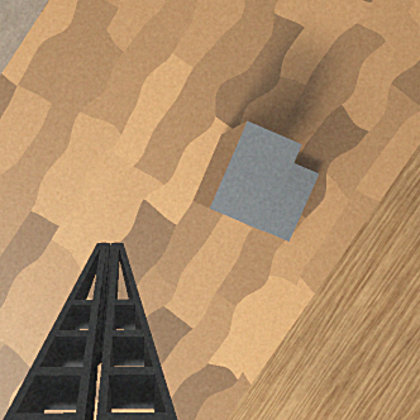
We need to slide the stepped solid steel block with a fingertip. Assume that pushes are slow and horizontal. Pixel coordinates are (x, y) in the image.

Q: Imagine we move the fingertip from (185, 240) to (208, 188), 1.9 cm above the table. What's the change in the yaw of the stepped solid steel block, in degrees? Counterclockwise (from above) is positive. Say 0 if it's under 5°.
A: -13
